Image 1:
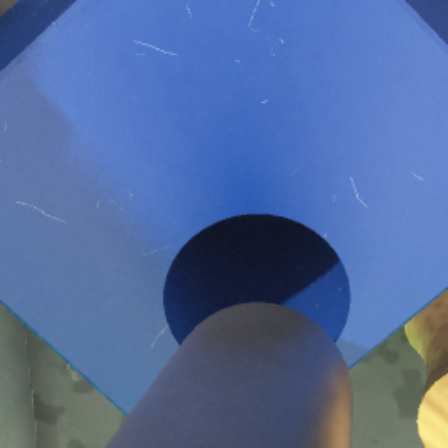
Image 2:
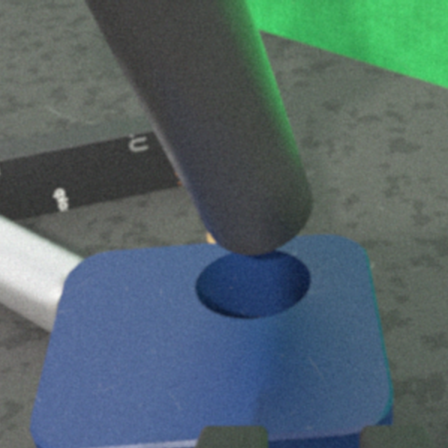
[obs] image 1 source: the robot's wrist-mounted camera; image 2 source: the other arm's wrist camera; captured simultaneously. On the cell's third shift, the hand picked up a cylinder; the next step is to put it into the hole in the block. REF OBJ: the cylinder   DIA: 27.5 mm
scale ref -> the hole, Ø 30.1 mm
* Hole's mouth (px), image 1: (256, 299)
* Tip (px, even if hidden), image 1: (260, 395)
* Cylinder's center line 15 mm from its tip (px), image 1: (252, 418)
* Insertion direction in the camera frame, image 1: [0.00, -0.26, 0.97]
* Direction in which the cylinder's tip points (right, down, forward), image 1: [0.10, 0.12, 0.99]
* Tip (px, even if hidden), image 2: (260, 212)
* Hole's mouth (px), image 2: (253, 282)
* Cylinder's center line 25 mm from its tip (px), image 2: (231, 146)
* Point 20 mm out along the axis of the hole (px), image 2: (245, 216)
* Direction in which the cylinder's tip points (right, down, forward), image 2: [0.22, 0.45, 0.87]
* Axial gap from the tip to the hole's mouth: 18.1 mm
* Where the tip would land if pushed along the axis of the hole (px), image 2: (266, 271)
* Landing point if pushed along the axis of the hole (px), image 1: (257, 329)
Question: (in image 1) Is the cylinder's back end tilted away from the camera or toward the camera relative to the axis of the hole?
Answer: Toward
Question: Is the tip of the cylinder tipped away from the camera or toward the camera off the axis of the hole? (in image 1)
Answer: Away
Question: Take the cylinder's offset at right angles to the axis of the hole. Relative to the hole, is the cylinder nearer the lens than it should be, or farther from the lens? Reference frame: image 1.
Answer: Farther
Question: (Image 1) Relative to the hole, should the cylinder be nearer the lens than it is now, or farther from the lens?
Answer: Nearer
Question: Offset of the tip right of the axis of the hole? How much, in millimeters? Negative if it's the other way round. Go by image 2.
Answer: +3.8
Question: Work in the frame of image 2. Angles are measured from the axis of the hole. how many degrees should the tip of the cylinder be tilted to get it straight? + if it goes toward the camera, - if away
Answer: +19°
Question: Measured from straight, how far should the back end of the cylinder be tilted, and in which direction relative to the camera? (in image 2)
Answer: 19°, away from the camera
